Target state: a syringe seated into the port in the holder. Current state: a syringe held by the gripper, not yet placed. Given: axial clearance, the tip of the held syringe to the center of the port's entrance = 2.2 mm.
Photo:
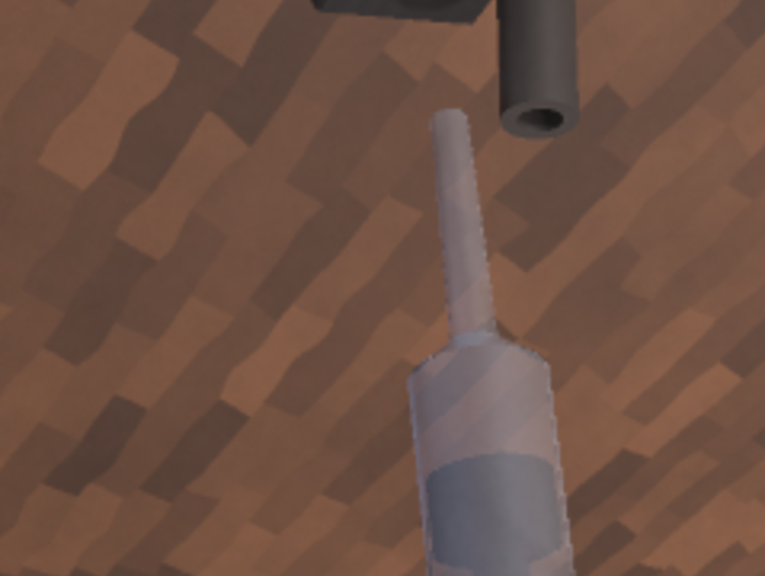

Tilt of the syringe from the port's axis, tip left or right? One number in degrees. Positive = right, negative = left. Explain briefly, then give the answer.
Tip at (448, 120)
30 mm back along its center line: (487, 455)
If it were straight, that would be at (459, 472)
The difference has a component of 29.7 px right
At about 12.25 px/mm, that's 29.7 / 12.25 = 2.4 mm
Its rear end leans asin(2.4 / 30) = 5° that way, so its tip points left
Answer: -5

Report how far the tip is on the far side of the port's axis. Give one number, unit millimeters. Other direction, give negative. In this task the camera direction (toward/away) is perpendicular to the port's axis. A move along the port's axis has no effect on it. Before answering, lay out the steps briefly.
Tip at (448, 120), port at (539, 120)
Gap along the axis ≈ 2.2 mm
Pushed straight in, it lands at (448, 95)
Its miss has a component of 28.1 px closer to the camera
Scale that way ≈ 5.81 px/mm
Offset = 28.1 / 5.81 = 4.8 mm
Answer: -4.8

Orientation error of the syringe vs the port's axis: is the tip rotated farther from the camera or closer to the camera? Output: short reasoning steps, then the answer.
If it were straight, the syringe would be seen about 63° from end-on
It's seen about 55° from end-on
Its rear end leans 63 - 55 = 8° closer to the camera, so its tip points farther from the camera
Answer: Farther
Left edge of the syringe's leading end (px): (430, 122)
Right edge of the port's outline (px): (563, 119)
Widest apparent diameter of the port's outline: 48 px
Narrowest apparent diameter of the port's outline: 23 px
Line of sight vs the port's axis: 63°
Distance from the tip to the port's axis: 9.2 mm
